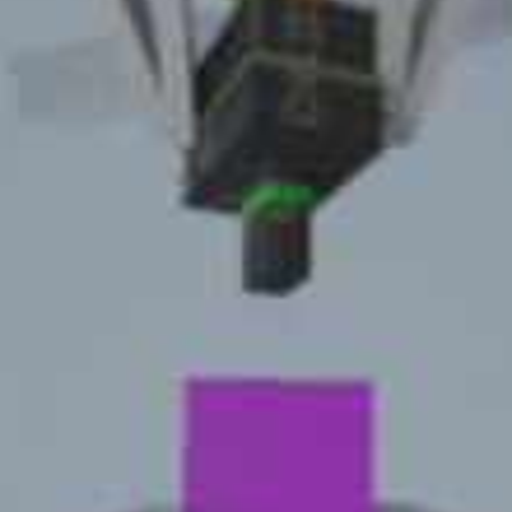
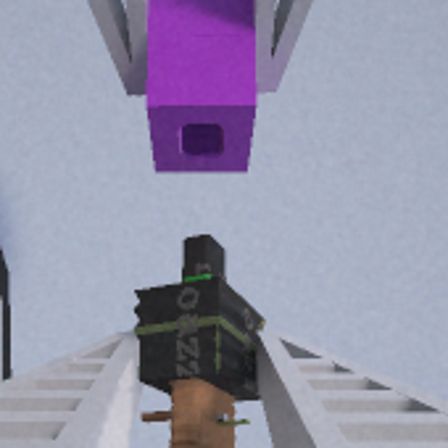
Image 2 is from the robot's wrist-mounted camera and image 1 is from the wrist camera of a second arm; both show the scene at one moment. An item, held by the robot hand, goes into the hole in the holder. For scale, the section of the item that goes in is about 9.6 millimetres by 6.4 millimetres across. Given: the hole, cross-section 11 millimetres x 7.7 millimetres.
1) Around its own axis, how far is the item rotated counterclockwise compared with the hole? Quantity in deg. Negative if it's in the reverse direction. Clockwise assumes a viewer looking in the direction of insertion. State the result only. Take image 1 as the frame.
24
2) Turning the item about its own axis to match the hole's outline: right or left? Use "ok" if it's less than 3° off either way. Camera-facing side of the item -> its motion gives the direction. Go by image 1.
Left
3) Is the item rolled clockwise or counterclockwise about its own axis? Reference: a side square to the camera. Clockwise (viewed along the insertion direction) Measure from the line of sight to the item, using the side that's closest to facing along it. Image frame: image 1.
Counterclockwise
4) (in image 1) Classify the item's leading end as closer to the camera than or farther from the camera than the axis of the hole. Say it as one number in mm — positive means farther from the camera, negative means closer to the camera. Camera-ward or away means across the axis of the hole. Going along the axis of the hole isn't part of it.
9.3
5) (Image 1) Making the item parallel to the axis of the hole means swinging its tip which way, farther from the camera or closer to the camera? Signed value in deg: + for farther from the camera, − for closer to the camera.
-2
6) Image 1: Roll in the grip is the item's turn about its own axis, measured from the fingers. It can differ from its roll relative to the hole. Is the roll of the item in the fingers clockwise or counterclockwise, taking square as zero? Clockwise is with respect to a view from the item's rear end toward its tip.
Counterclockwise
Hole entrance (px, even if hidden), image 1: (280, 405)
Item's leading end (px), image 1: (276, 284)
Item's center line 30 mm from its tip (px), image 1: (277, 50)
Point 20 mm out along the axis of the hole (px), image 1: (280, 236)
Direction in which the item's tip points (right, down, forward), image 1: [-0.01, 1.00, -0.08]
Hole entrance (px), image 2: (201, 142)
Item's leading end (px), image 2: (204, 245)
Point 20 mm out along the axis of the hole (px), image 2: (201, 236)
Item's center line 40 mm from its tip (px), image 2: (204, 440)
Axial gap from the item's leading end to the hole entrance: 17.6 mm
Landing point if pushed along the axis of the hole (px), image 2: (204, 167)
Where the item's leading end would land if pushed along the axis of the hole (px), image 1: (275, 424)
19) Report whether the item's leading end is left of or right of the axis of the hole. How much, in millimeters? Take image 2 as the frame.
Right, 0.6 mm
